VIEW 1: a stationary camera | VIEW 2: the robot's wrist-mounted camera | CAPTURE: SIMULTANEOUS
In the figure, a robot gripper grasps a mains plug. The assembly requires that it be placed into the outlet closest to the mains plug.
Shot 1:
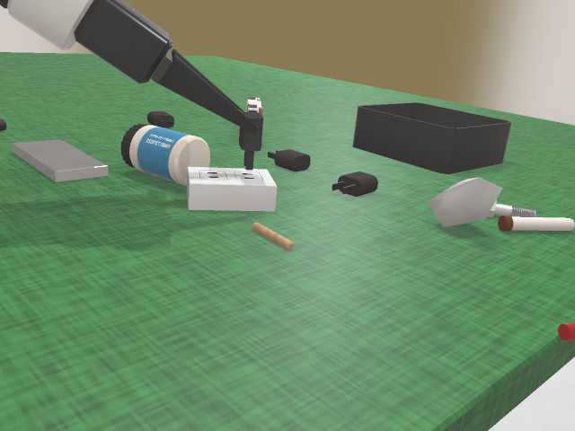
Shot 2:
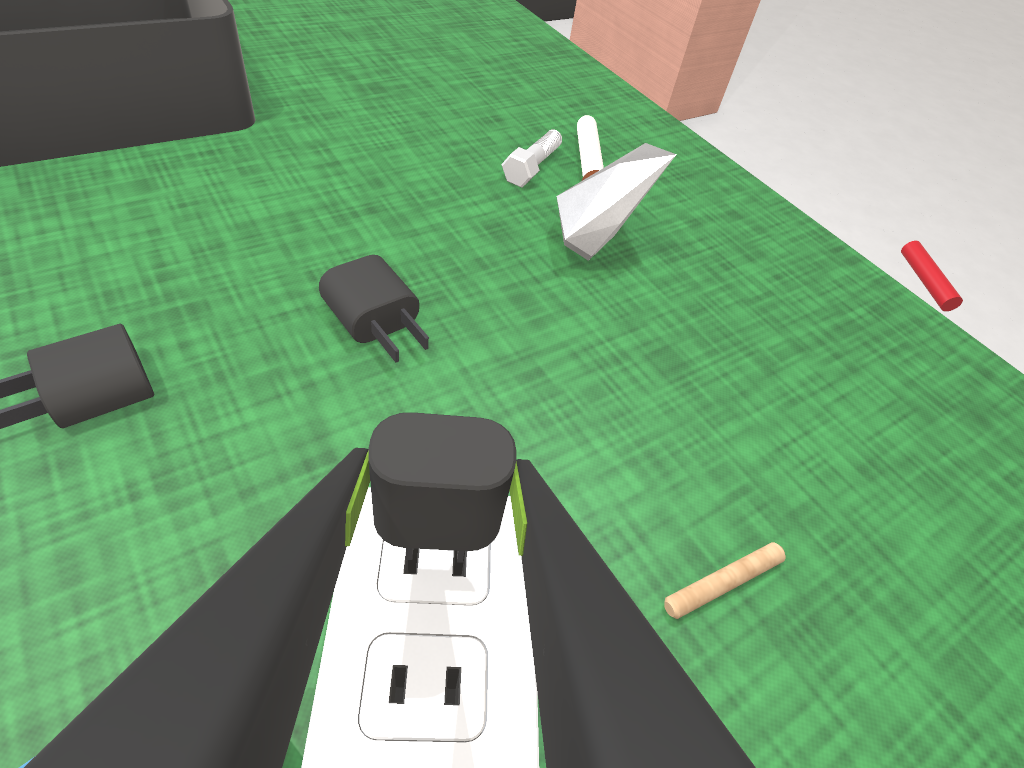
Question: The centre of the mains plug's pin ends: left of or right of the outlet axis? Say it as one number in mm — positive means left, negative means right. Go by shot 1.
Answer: 1
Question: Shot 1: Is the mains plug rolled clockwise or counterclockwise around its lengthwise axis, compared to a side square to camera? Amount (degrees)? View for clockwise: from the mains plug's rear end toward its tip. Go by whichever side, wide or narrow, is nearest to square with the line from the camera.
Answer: Can't tell exactly from this view: somewhere between 3 deg counterclockwise and 32 deg counterclockwise. A closer look or another angle would help.
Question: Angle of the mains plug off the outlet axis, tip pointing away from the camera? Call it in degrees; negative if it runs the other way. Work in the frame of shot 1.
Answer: 0
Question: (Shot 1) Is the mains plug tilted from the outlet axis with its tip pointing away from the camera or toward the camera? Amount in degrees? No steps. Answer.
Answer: 0 deg
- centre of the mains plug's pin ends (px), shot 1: [248, 167]
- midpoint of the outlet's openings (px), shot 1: [248, 176]
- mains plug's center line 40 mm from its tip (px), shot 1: [251, 122]
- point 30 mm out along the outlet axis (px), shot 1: [250, 142]
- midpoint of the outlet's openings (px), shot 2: [435, 560]
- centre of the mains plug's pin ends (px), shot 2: [435, 550]
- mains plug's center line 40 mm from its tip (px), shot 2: [442, 466]
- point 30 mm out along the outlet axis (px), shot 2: [439, 505]
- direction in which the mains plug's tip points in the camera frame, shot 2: [-0.13, 0.63, 0.76]
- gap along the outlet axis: 7 mm
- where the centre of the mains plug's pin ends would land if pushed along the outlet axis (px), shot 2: [434, 562]
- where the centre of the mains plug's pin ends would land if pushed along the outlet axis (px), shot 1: [247, 175]
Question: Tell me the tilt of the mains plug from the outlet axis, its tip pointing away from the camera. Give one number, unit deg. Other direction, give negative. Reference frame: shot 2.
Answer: 0
